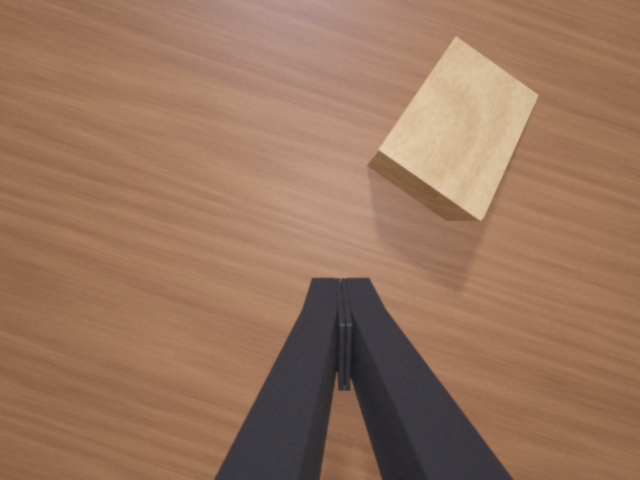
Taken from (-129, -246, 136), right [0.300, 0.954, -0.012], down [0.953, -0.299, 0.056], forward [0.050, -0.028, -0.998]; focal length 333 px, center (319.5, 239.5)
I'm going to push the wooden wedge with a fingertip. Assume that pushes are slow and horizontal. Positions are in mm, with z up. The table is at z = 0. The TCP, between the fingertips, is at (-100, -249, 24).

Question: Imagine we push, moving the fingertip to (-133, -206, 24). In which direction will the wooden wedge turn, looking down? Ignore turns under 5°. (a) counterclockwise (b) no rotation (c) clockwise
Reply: b
